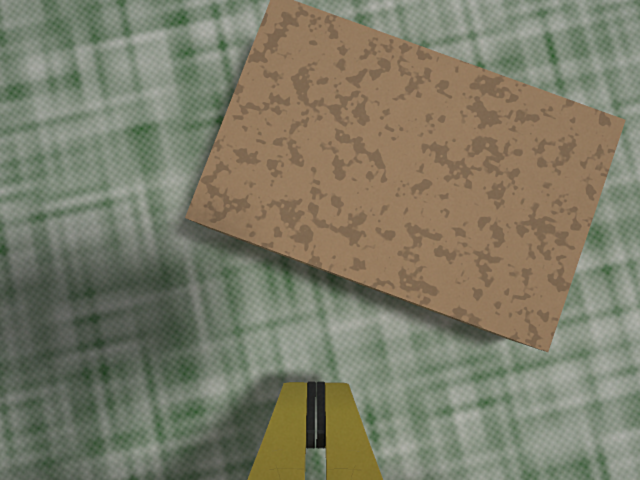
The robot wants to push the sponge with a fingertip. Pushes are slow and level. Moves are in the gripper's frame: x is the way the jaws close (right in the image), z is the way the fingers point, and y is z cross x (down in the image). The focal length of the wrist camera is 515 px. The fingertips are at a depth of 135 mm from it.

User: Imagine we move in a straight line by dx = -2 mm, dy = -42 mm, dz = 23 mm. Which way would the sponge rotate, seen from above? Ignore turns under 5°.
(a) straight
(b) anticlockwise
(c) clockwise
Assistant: c

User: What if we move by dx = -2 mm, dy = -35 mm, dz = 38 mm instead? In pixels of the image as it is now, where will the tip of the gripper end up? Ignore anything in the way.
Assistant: (310, 213)

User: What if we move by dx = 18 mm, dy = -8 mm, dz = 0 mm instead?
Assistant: (388, 364)

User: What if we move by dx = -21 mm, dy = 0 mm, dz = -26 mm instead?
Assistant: (217, 470)

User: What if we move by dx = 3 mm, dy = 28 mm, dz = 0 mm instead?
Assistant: (326, 468)
